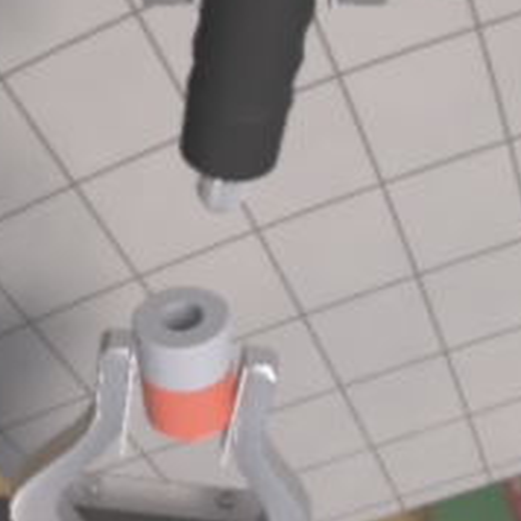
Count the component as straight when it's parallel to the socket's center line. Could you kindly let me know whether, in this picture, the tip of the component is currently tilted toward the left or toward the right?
The tip is tilted toward the left.
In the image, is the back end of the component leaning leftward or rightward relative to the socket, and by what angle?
Rightward, 9.0°
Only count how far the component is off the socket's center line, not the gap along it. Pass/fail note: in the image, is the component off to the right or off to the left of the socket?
Off to the right
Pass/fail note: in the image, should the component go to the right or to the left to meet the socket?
To the left
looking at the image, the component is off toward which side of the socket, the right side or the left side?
the right side
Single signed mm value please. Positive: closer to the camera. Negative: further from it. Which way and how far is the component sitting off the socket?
17.4
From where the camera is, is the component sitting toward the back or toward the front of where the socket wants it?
front
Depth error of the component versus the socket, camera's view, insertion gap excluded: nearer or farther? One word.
nearer
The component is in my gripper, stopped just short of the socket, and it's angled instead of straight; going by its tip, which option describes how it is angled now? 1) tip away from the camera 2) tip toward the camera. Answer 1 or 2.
1
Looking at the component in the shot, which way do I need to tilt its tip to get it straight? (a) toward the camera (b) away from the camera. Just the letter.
a
